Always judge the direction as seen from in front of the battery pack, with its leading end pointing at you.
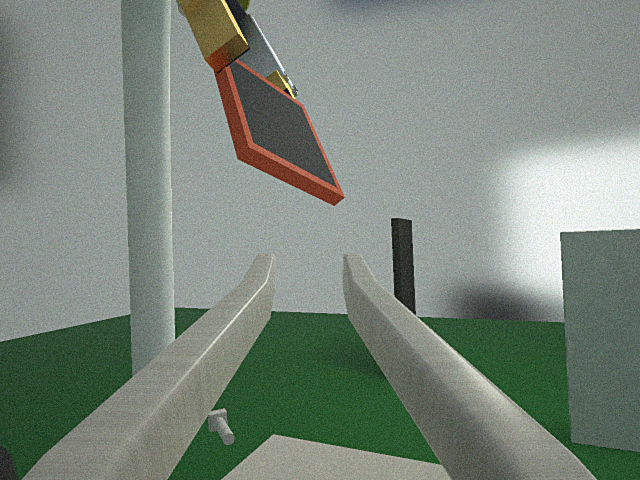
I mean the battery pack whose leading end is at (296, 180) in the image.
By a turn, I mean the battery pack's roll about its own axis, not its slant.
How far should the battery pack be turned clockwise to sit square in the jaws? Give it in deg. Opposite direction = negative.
16

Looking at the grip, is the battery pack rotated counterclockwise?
Yes
